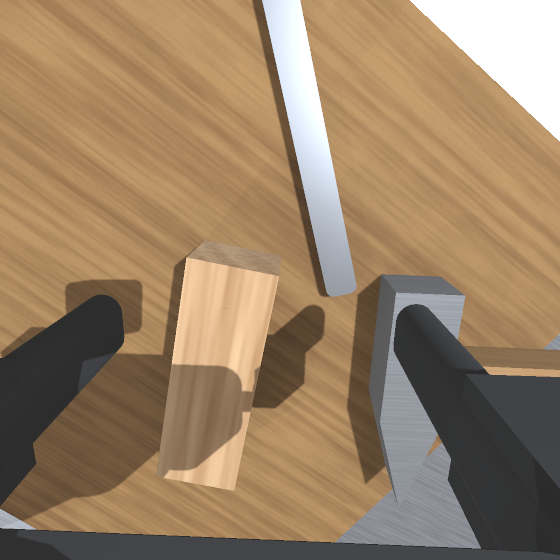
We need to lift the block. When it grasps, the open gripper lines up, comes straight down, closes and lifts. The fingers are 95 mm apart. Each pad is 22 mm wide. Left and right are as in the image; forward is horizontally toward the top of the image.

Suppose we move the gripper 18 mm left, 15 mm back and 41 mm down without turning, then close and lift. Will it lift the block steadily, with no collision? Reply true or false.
true
